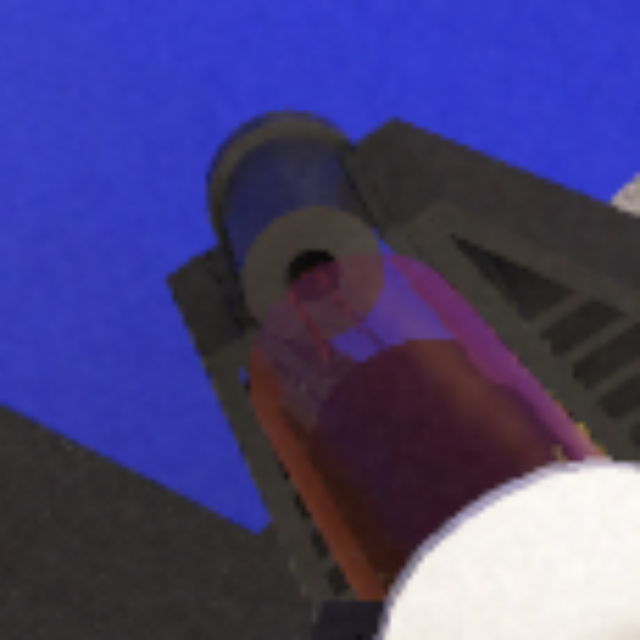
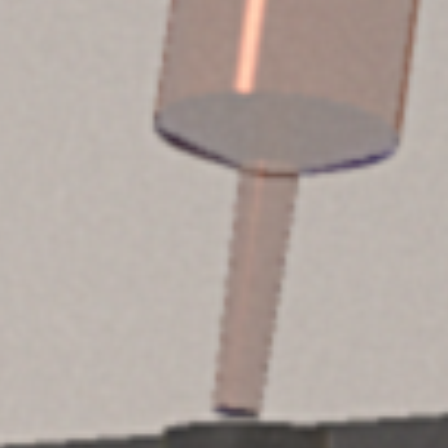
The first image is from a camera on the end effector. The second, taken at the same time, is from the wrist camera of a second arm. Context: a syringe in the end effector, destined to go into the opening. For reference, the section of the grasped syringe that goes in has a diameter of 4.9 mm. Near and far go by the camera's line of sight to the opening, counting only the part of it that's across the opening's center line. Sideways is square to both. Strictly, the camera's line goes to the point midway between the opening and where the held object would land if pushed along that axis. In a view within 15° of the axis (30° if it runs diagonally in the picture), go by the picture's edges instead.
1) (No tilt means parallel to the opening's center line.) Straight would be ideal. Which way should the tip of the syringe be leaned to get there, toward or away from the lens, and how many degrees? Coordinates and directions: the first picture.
Toward the lens, 3°
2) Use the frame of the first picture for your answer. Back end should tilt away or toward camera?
away
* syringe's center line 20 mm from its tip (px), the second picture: (268, 178)
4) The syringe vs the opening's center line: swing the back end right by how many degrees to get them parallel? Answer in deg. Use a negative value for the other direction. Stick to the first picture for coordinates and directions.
-6
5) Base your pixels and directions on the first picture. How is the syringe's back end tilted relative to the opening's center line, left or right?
right
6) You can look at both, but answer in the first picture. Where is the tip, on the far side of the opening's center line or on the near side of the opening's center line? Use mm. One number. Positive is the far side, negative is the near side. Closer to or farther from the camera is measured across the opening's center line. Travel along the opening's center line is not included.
1
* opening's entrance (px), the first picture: (313, 275)
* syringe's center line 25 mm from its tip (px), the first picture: (366, 371)
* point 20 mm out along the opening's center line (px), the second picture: (252, 195)
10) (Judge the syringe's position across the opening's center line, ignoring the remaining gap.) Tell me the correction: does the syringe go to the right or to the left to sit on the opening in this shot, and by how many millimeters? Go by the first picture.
To the right, 1 millimeter
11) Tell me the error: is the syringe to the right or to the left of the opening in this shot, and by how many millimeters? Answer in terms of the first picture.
To the left, 1 millimeter
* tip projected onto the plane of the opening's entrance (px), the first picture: (307, 285)
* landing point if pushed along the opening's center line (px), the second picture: (235, 431)
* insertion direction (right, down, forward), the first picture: [0.01, -0.52, 0.85]
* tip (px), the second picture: (235, 412)
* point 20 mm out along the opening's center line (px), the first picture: (340, 355)
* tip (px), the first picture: (309, 290)
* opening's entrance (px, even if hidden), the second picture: (245, 432)
